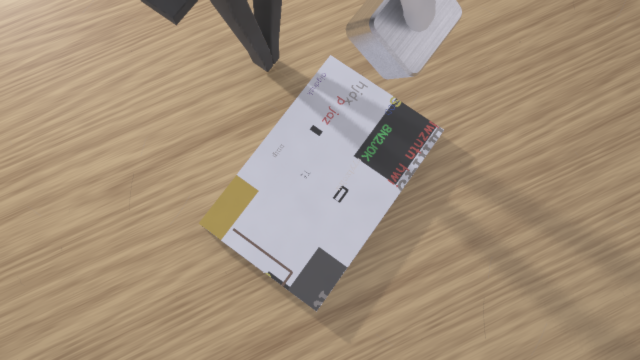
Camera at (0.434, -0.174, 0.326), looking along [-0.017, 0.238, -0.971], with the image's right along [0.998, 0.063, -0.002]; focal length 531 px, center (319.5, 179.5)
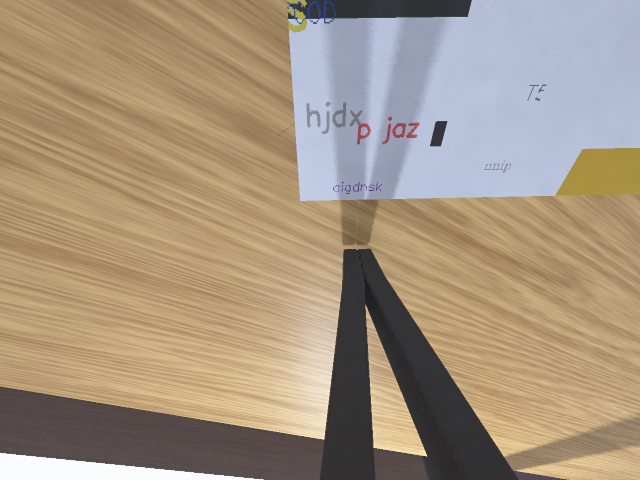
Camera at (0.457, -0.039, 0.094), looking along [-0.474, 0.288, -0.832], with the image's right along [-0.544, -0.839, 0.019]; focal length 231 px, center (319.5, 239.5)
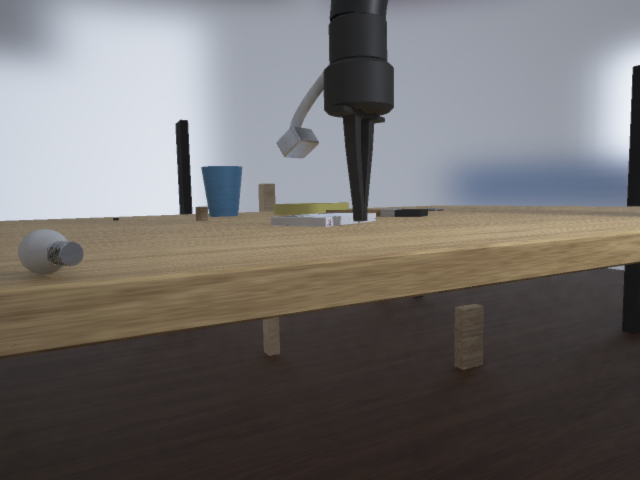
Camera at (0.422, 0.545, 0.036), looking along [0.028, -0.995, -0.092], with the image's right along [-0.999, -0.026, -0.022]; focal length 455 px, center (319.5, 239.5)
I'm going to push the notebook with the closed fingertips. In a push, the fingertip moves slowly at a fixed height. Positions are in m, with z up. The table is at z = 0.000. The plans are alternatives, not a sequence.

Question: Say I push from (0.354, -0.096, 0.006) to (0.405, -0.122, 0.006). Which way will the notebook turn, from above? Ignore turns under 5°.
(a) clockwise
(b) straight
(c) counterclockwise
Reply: c

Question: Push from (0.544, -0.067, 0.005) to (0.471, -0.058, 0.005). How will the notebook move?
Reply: It slides, and turns counterclockwise by about 20° (seen from above).

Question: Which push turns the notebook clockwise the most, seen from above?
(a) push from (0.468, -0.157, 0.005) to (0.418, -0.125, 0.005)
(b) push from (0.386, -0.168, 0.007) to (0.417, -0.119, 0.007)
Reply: (a)

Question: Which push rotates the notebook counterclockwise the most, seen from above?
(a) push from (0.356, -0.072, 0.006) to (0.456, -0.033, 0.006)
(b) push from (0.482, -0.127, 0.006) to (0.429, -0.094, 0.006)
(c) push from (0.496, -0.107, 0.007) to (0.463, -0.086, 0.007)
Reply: (c)

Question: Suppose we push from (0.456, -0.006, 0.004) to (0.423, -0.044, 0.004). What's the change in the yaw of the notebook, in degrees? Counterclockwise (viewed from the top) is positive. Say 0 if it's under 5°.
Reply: 12

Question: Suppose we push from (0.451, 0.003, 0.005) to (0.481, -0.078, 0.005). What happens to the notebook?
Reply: It slides, and turns clockwise by about 25° (seen from above).
